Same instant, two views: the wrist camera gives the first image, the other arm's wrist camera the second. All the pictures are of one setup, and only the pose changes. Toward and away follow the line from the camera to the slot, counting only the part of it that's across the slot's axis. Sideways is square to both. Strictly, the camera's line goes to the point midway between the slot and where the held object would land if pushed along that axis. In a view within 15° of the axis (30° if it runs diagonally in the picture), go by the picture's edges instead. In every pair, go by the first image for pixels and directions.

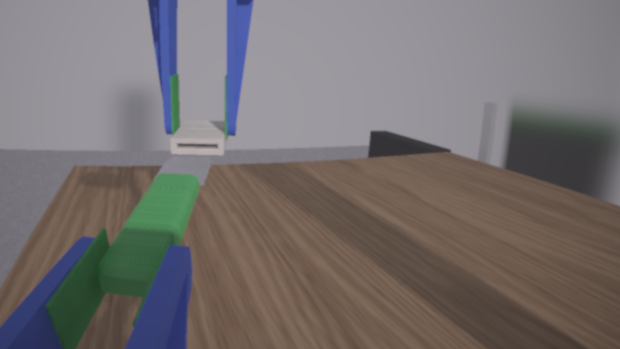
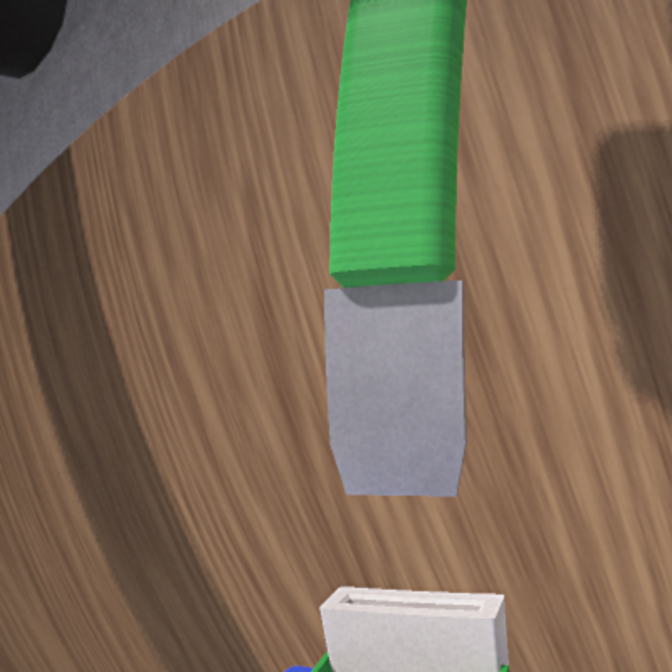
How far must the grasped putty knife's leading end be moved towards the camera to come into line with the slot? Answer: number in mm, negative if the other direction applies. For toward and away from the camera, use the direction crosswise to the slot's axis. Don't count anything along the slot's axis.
0

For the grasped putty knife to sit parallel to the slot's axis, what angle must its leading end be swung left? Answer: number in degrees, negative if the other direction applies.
0

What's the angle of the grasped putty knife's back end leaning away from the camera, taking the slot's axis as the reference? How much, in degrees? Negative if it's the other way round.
0

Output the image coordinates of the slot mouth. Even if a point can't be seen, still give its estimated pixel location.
(196, 146)

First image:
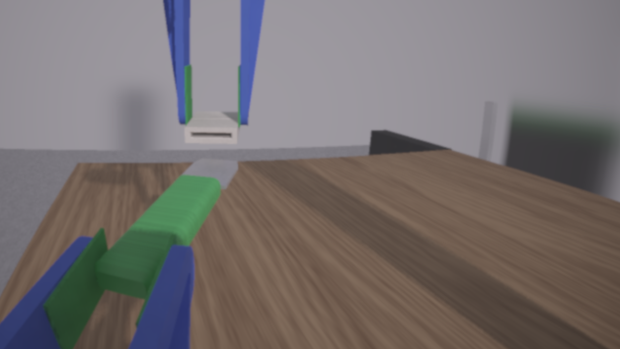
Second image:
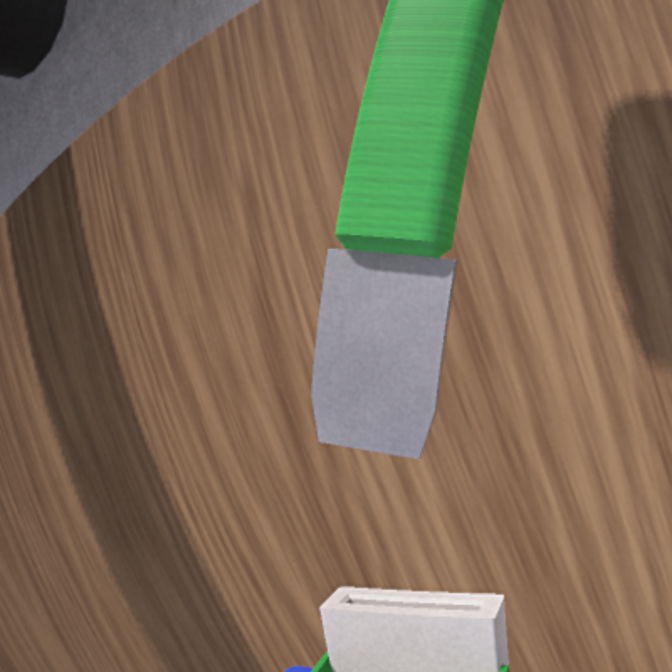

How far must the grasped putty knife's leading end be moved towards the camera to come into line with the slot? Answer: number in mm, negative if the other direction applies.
3

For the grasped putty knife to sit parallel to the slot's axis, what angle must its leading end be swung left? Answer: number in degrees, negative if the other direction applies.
9

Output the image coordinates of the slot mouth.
(210, 135)

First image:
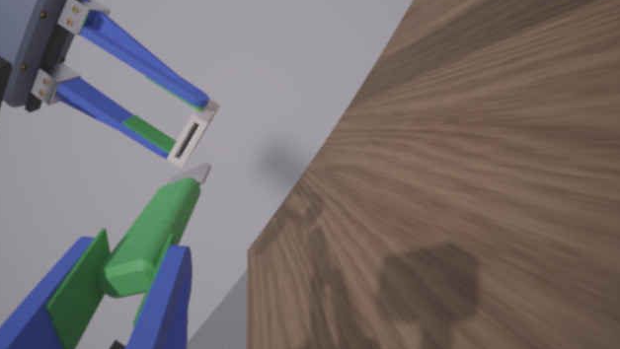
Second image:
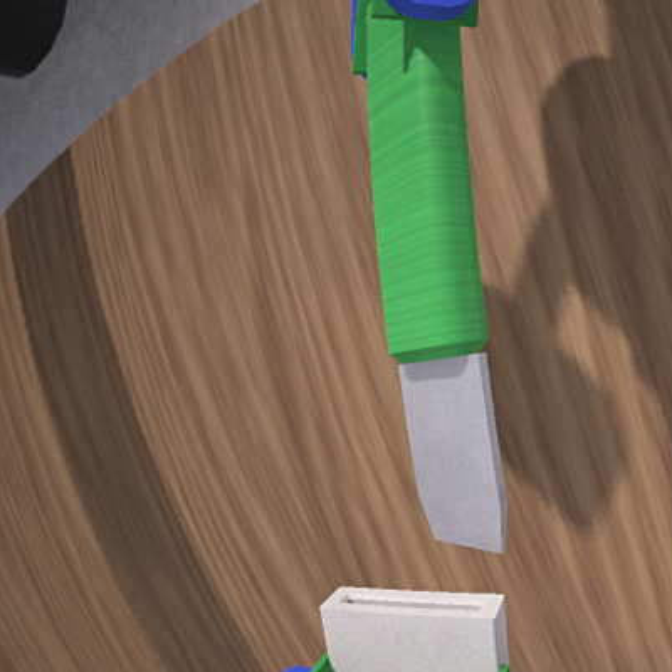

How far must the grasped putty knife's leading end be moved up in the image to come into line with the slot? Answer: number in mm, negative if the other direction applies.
12

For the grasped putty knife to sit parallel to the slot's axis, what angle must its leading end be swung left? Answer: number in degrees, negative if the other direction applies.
-3

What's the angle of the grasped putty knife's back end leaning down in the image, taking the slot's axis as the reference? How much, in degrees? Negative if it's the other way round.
-6

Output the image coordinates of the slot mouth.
(186, 142)

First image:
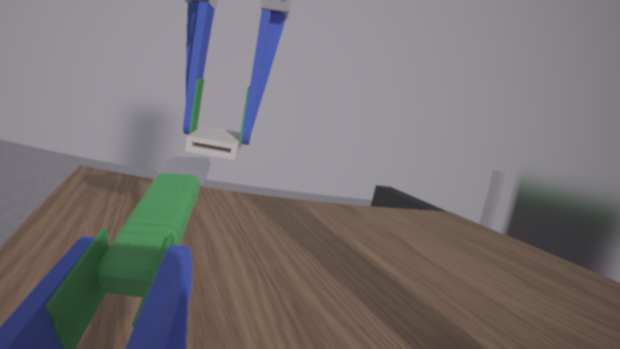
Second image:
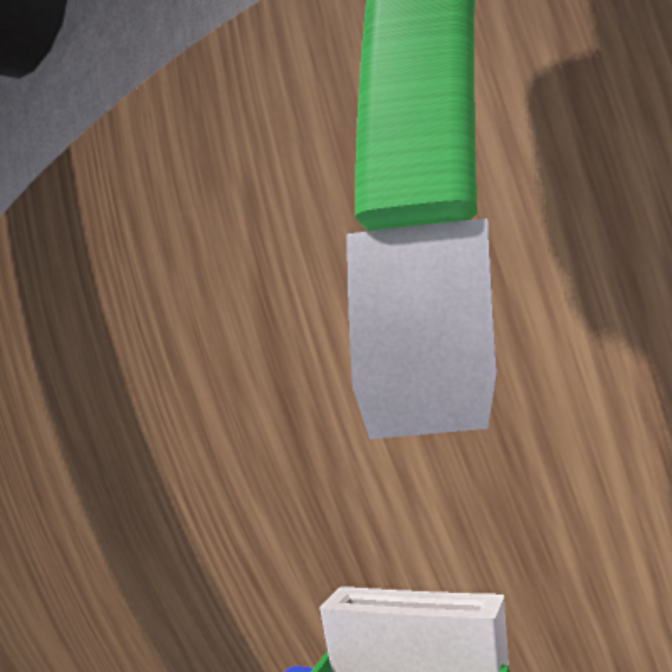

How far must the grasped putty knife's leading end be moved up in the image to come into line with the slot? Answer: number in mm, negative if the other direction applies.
-1

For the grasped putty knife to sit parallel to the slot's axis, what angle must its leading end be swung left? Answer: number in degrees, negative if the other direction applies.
-3

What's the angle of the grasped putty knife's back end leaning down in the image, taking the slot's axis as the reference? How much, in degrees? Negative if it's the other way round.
6

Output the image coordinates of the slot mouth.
(210, 147)

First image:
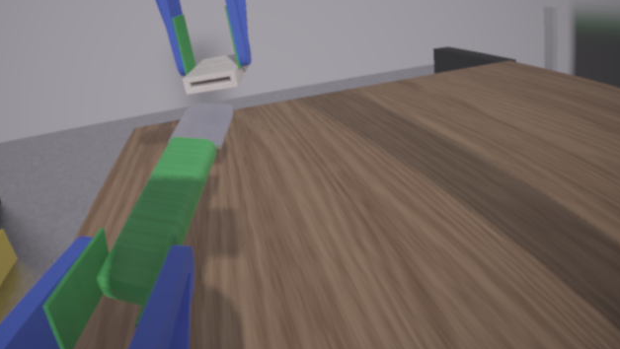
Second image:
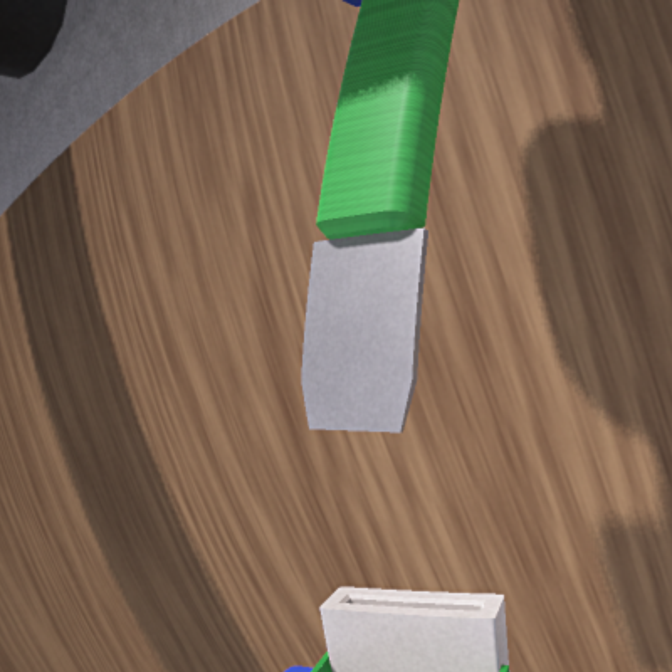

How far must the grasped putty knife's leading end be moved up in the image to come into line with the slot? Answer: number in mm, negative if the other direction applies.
1

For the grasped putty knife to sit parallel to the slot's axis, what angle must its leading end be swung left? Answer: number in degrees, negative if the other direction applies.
1

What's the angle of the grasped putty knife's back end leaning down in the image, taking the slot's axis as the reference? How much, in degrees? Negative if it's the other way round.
9

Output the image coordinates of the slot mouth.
(209, 82)

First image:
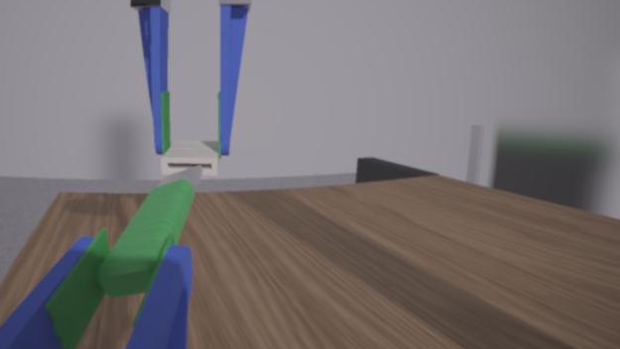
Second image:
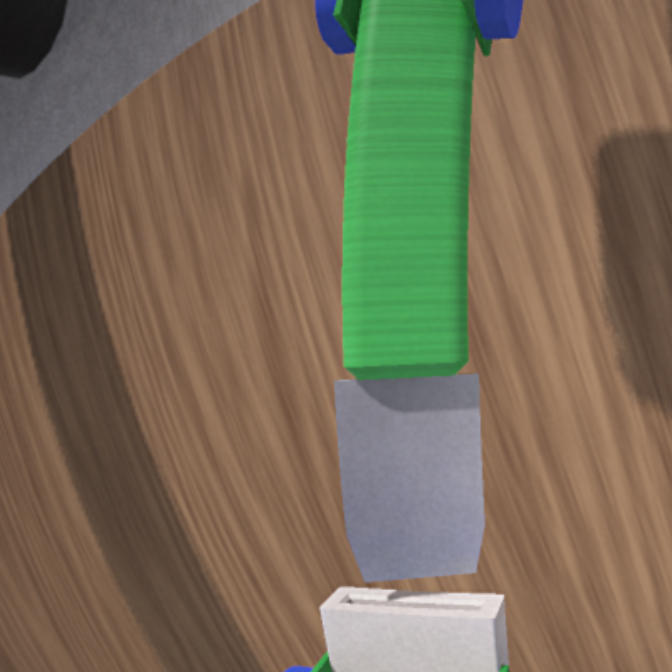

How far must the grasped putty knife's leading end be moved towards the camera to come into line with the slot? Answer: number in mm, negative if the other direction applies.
2

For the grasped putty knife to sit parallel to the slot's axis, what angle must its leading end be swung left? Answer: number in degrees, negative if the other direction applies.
0

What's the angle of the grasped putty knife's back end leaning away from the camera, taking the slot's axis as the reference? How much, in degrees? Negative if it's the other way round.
0

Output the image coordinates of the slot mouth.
(188, 166)
